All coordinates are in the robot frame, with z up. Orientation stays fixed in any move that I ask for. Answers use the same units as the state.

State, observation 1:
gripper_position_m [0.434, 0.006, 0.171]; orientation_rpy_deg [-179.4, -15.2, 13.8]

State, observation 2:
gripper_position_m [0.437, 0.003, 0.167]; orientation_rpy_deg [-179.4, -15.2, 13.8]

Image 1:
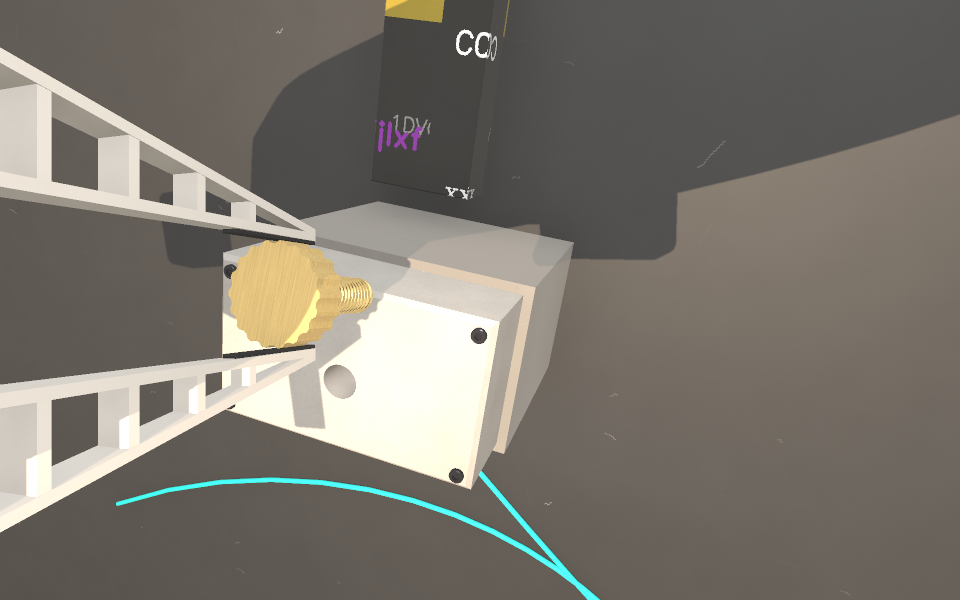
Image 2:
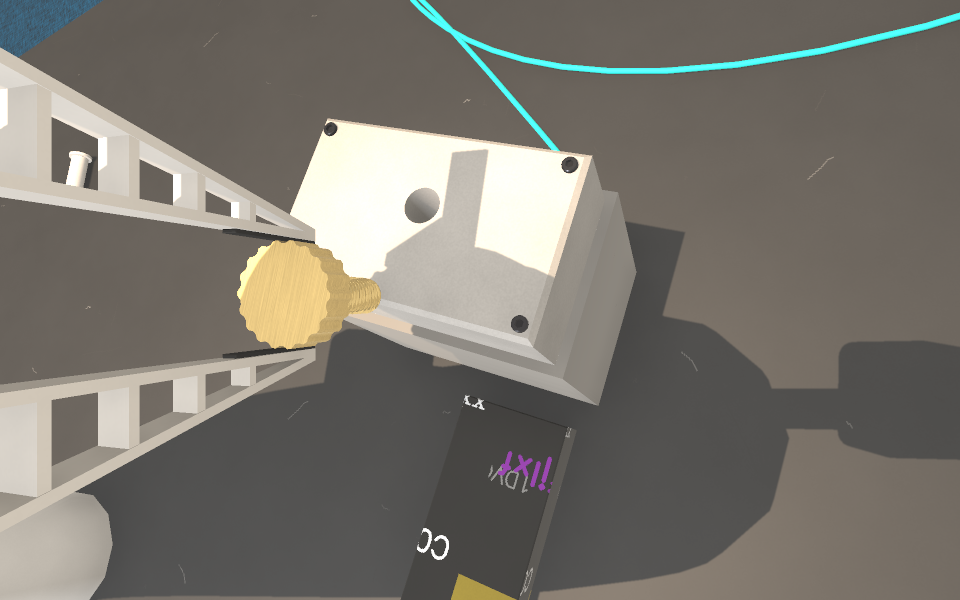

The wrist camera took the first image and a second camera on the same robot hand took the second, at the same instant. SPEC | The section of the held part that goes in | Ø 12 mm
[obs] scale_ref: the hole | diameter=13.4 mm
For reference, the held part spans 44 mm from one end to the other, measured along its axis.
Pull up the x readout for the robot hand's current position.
0.437
